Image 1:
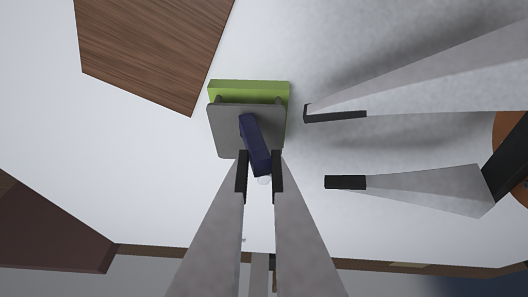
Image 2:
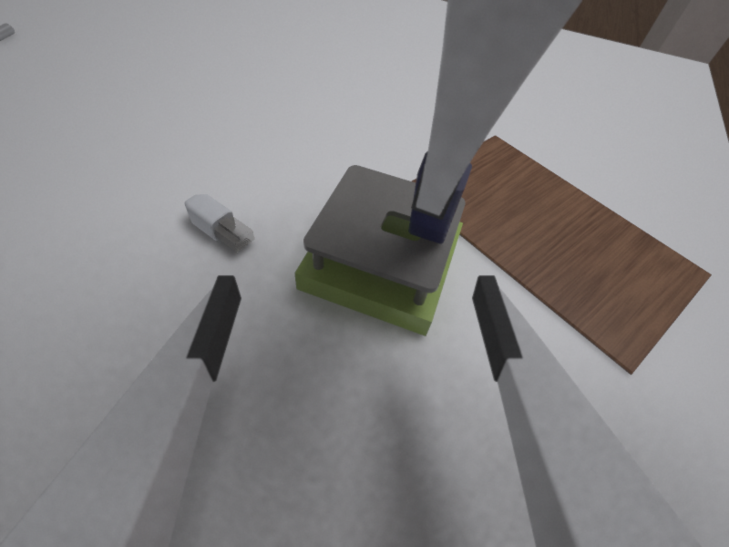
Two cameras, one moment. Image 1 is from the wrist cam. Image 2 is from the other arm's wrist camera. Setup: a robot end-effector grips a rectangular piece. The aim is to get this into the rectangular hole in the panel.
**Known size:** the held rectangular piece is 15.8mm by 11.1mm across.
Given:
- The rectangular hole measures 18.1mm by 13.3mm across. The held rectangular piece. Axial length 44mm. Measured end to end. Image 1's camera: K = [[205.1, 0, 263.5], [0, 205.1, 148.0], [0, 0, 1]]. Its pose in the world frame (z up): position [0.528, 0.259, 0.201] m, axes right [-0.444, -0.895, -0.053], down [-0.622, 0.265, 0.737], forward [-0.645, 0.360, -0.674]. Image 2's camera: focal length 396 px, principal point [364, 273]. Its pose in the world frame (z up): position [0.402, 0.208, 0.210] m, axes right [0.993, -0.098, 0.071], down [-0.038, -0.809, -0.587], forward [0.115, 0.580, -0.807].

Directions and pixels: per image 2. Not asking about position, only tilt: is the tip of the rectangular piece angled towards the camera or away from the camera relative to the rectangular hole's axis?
Away
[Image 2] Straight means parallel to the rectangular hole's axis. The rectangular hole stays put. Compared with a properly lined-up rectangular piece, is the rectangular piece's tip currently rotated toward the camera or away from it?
The tip is rotated 19° away from the camera.
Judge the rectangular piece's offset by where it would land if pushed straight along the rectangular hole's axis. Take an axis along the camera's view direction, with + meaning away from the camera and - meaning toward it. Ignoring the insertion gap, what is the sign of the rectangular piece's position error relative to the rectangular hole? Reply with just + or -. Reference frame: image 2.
-
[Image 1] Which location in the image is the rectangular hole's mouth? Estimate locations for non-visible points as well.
[248, 130]
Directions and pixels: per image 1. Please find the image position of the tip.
[246, 122]
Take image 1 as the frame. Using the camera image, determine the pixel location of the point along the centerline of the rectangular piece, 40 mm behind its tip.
[261, 163]
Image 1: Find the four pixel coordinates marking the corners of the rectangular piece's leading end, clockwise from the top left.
[238, 114], [253, 112], [254, 129], [240, 131]
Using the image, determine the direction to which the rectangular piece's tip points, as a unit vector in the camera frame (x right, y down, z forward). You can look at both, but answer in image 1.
[-0.27, -0.70, 0.66]
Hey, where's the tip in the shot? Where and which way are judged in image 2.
[429, 227]
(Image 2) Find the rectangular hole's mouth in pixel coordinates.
[403, 225]
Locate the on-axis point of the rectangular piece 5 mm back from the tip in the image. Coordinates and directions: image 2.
[430, 222]
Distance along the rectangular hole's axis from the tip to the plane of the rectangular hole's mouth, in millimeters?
3.5 mm
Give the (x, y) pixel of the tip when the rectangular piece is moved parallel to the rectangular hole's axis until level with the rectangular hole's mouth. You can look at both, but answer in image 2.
[427, 233]
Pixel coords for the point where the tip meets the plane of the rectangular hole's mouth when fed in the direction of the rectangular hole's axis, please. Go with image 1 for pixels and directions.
[247, 119]
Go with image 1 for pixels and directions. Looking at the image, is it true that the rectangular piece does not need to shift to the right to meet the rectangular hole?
No
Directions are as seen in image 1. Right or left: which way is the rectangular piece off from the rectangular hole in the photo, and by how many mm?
Left, 2.0 mm
